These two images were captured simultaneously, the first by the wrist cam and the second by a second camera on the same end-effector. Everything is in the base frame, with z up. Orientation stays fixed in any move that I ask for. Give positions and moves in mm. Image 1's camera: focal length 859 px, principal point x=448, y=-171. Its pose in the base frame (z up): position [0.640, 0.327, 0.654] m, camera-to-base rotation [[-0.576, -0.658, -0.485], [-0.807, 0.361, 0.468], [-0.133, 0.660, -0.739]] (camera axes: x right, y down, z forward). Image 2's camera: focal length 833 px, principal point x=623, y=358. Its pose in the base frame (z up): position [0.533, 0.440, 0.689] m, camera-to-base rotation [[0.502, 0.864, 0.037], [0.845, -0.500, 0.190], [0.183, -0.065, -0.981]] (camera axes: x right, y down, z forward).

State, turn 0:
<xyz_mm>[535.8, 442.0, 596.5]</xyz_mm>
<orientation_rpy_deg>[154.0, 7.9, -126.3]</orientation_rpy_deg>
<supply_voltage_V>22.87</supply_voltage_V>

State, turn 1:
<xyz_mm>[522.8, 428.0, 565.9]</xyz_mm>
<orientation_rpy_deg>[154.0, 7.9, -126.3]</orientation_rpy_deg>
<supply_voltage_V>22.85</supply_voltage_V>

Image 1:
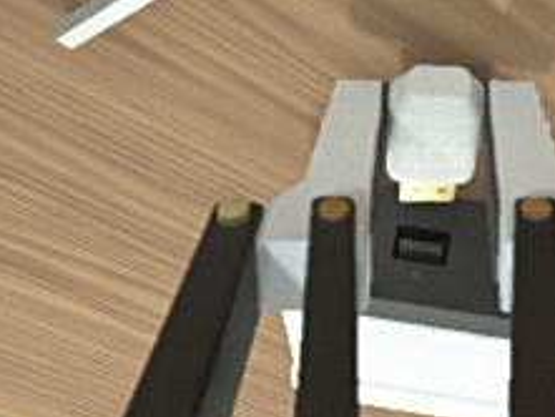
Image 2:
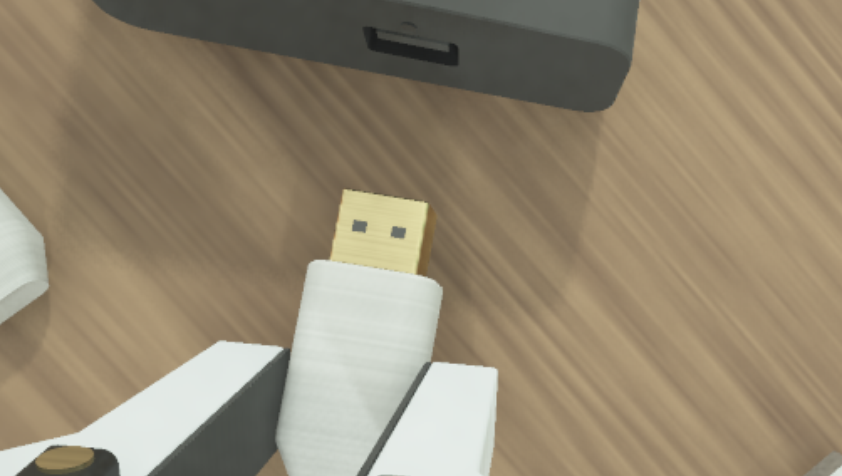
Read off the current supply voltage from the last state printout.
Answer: 22.85 V
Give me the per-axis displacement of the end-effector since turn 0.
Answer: [-13.0, -14.0, -30.6]
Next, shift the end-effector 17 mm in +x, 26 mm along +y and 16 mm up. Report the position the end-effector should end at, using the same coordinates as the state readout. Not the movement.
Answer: [539.8, 454.0, 581.9]
